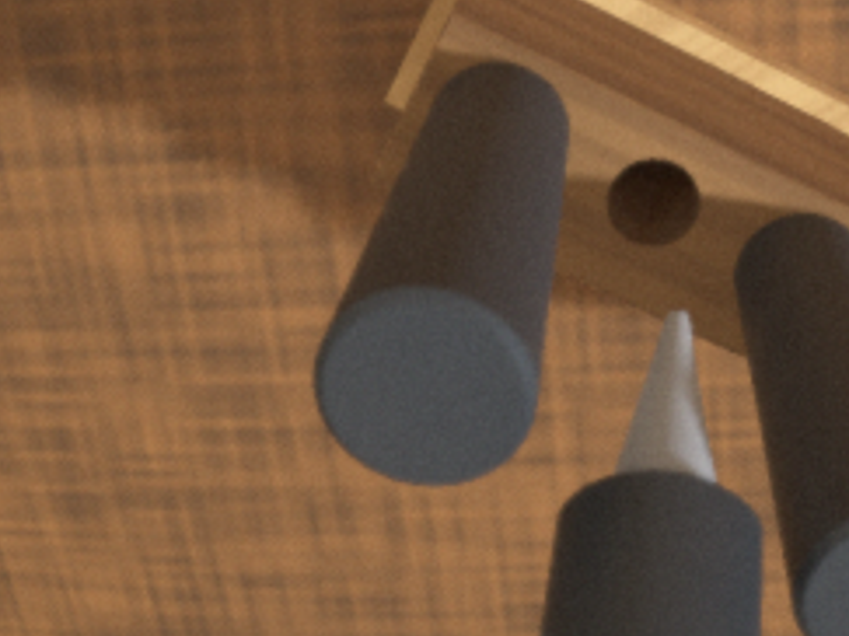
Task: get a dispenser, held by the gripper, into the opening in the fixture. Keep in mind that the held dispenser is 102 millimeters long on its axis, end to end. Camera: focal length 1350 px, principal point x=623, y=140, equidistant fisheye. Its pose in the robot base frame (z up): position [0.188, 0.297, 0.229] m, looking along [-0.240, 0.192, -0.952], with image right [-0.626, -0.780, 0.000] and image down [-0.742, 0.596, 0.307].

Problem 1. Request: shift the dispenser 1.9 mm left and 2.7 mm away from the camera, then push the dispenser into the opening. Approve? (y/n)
No. Tilt the dispenser's rear end 6 degrees right and 19 degrees towards the camera, pivoting on its tip. Then make that move, and slide it straight in.
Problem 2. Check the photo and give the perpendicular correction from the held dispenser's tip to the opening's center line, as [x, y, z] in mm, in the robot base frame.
[-1.2, 3.0, 0.0]
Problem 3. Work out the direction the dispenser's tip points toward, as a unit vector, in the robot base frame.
[0.21, -0.28, -0.94]
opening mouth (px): x=653, y=202
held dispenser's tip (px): x=677, y=318
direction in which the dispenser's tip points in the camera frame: [0.09, -0.61, 0.79]
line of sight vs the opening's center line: 21 degrees
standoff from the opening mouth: 42.7 mm
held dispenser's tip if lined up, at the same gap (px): x=661, y=341
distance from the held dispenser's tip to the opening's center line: 3.3 mm
